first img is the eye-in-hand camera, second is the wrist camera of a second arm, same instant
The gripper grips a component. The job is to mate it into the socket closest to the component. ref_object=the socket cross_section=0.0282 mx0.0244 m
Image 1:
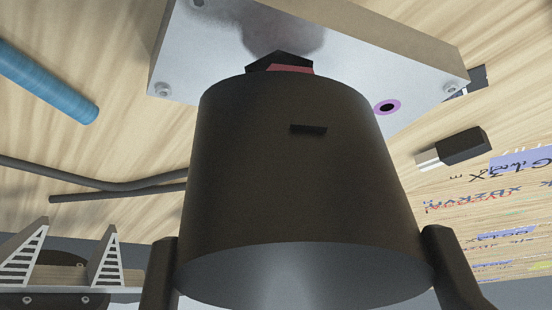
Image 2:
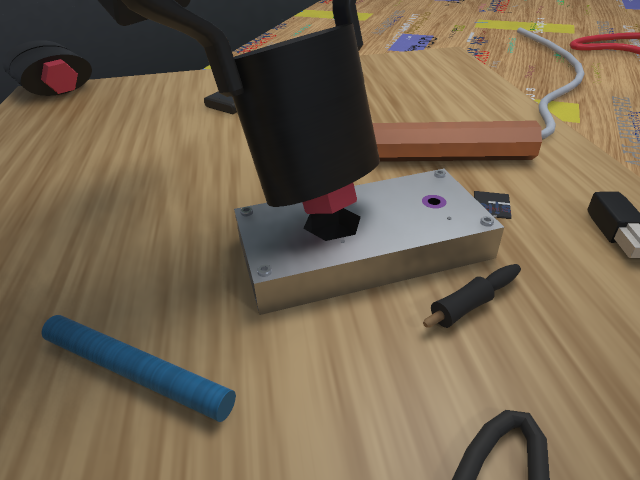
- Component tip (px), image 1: [285, 93]
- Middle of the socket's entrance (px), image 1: [279, 76]
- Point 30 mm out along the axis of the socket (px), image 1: [286, 147]
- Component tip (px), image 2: [330, 202]
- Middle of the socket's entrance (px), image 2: [332, 222]
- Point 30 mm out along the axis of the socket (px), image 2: [331, 165]
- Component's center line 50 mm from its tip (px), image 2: [302, 92]
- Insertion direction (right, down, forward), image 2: [0.04, 0.78, 0.62]
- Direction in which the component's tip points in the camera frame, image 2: [0.24, 0.87, 0.43]
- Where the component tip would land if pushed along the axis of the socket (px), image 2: [331, 219]
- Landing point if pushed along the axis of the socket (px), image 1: [283, 72]

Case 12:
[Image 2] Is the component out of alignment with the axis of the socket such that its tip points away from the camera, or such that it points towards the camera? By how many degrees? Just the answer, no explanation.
Towards, 12°

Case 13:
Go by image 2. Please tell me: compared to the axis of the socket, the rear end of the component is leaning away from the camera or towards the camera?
Away

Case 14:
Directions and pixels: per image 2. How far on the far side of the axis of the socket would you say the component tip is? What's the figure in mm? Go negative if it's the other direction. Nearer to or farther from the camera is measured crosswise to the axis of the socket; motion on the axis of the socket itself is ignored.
2.6

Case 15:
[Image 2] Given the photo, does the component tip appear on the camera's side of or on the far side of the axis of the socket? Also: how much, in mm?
Far side, 2.6 mm

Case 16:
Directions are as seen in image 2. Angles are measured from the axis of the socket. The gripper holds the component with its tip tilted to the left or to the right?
The tip is tilted to the right.

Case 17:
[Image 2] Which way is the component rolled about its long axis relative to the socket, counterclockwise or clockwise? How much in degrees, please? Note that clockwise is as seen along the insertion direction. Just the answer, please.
Counterclockwise, 17°

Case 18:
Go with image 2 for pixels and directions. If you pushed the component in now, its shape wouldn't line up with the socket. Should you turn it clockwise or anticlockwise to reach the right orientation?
Turn it clockwise.

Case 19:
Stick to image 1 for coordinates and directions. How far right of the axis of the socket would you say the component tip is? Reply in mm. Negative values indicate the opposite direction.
1.7

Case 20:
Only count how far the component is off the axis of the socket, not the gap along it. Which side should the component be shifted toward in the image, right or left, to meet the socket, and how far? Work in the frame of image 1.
Left, 1.7 mm

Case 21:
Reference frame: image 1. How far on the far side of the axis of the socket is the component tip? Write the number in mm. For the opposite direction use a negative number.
-2.1

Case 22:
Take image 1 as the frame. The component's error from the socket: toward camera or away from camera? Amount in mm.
Toward camera, 2.1 mm.
